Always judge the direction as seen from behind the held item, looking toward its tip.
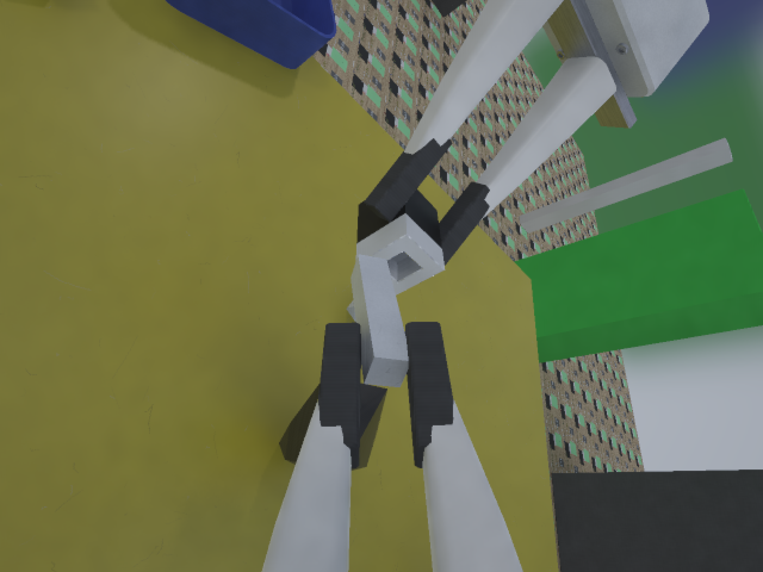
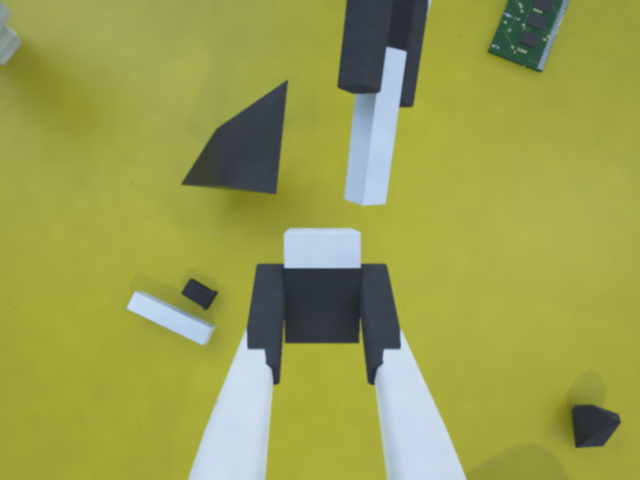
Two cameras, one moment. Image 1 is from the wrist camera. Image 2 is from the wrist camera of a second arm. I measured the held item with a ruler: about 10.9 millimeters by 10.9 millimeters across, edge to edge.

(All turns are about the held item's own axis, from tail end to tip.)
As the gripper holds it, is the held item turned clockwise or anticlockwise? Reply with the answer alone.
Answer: clockwise
